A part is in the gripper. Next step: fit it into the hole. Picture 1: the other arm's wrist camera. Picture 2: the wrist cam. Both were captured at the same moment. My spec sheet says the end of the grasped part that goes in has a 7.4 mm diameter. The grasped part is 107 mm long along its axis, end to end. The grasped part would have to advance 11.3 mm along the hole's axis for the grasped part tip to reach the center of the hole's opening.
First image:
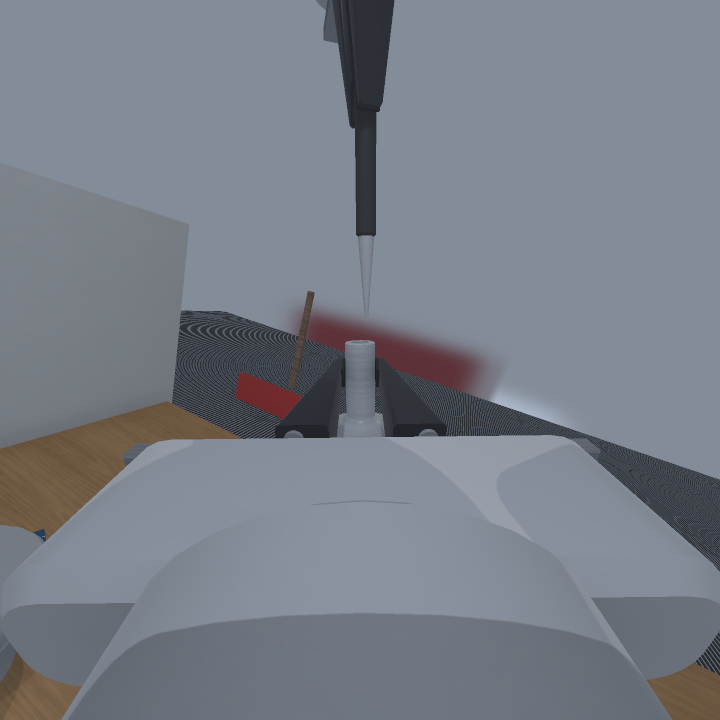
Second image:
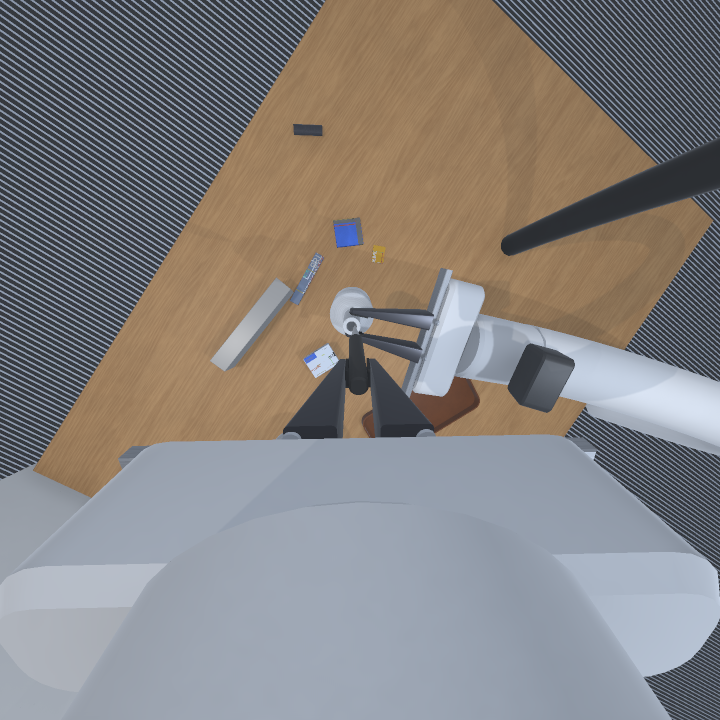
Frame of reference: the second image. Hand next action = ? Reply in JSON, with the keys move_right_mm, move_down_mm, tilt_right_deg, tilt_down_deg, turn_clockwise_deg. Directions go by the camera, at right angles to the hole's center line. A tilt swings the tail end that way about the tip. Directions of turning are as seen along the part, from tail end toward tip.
{"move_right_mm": -2.6, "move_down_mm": 2.7, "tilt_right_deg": -1, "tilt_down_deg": 0, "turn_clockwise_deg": 0}
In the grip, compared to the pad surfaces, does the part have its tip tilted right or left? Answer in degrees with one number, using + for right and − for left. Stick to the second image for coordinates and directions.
-1
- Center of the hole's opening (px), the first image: [359, 342]
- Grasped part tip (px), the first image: [366, 319]
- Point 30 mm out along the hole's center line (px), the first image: [359, 278]
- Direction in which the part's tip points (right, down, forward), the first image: [0.01, 0.98, 0.22]
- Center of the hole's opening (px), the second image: [351, 326]
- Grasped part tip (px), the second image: [354, 326]
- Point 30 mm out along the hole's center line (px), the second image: [351, 336]
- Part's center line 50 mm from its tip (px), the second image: [356, 346]
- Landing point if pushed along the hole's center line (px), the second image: [354, 323]
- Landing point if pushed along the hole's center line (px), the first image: [366, 342]
